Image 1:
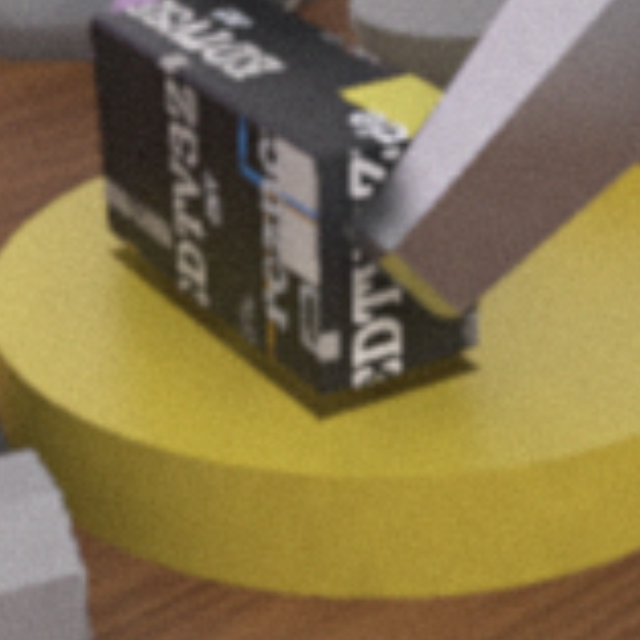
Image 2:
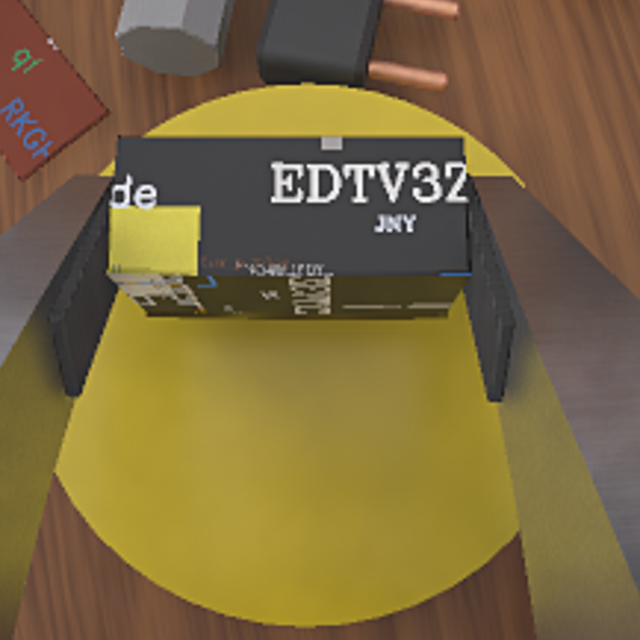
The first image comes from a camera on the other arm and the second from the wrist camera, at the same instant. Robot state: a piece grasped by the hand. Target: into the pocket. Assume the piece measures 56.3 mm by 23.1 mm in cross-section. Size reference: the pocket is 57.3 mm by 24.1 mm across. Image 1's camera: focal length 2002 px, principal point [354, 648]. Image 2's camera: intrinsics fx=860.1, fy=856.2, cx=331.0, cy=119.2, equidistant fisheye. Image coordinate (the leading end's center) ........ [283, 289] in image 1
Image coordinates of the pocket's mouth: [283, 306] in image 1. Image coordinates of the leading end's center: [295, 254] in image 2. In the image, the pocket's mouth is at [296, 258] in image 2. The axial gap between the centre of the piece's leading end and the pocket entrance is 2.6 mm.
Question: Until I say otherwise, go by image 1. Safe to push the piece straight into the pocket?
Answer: Yes. It's lined up and straight, so push it straight in.
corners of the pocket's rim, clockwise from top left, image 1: [105, 251], [254, 211], [483, 368], [319, 421]
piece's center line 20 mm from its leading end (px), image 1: [278, 144]
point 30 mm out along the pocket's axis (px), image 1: [276, 87]
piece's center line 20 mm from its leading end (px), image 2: [290, 223]
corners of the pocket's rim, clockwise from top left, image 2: [153, 198], [443, 198], [448, 318], [146, 316]
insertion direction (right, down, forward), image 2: [0.00, 0.41, 0.91]
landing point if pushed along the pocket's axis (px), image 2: [296, 257]
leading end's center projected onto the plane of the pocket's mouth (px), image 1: [283, 307]
